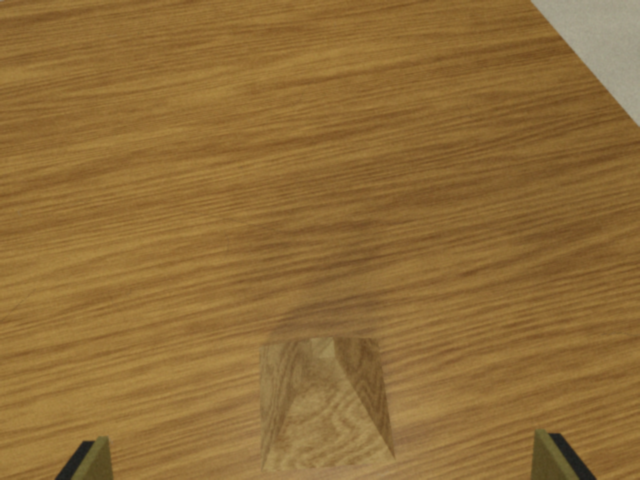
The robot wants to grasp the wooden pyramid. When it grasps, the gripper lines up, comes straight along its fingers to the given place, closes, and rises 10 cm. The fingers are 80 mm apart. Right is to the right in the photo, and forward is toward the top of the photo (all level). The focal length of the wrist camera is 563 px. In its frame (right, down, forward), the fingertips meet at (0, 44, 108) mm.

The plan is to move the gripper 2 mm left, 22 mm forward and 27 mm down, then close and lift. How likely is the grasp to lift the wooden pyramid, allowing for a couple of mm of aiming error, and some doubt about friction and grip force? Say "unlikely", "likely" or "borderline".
unlikely
